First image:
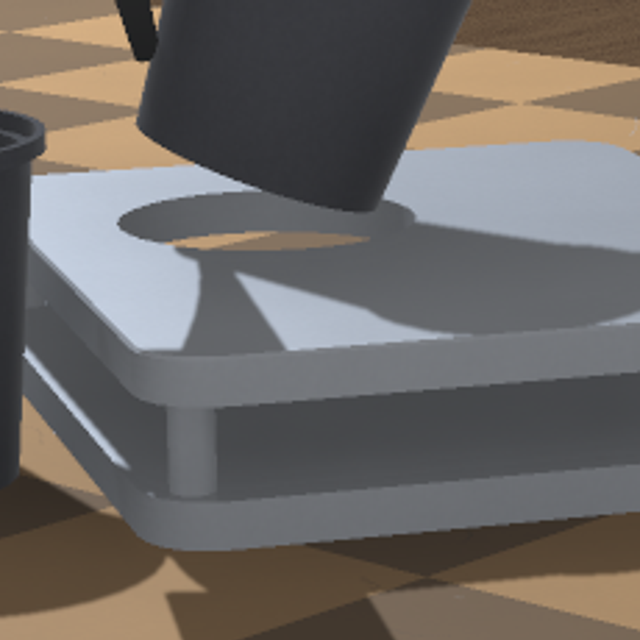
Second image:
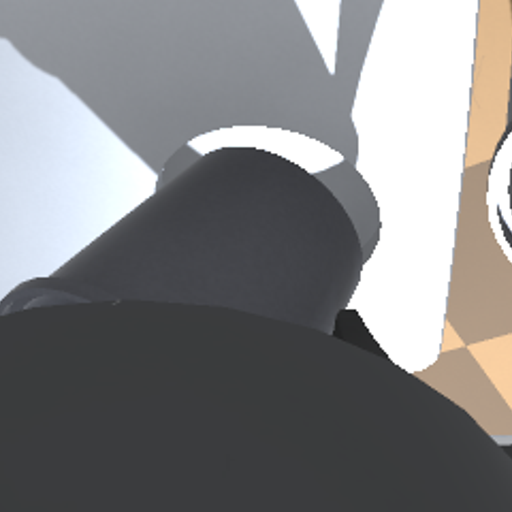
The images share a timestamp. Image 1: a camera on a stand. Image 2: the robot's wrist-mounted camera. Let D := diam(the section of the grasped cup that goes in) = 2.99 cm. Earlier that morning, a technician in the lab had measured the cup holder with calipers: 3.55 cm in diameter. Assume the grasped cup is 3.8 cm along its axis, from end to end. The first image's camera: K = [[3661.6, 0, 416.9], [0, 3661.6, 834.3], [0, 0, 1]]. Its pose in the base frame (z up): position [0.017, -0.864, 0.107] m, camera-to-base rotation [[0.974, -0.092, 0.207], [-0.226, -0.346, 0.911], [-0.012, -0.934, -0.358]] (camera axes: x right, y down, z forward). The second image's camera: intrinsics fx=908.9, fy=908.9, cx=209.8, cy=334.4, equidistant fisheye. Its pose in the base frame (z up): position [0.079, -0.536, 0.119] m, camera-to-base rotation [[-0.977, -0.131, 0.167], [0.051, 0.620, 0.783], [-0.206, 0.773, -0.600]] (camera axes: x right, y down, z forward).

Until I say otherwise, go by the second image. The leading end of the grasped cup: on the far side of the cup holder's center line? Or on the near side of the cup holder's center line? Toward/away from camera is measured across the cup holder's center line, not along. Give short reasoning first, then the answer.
The second image: leading end at (269, 234), cup holder at (266, 217)
The first image: leading end at (257, 164), cup holder at (266, 219)
Let g be the gap along the axis, d the offset away from the second image's camera, and s the offset to the right in the second image
s ≈ 1.0 mm
In the second image it looks 2.3 mm out along the axis: 0.71 g + 0.71 d = 2.3
In the first image it looks 6.3 mm out along the axis: 0.98 g + 0.2 d = 6.3
Solving: g = 7.2 mm, d = -4.0 mm
Answer: Near side

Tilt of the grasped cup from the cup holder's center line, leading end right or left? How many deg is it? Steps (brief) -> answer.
Leading end at (269, 234)
10 mm back along its center line: (233, 275)
If it were straight, that would be at (257, 285)
The difference has a component of 25.0 px left
At about 7.25 px/mm, that's 25.0 / 7.25 = 3.4 mm
Its tail end leans asin(3.4 / 10) = 20° that way, so its leading end points right
Answer: 20° right

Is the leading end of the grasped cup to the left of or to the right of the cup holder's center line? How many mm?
1.0 mm right

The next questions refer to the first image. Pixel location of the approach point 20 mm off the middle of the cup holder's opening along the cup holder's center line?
(262, 48)

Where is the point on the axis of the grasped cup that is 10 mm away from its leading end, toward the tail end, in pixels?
(284, 82)

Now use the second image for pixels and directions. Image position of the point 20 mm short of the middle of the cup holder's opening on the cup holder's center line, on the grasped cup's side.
(242, 316)

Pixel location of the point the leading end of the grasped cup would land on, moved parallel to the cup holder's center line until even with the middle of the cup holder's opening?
(277, 200)

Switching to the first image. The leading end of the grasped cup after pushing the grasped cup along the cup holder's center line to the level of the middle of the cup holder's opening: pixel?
(258, 226)

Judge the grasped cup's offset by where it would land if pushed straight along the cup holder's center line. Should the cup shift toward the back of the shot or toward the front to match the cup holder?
Toward the back

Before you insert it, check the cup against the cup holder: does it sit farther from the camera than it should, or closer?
Closer
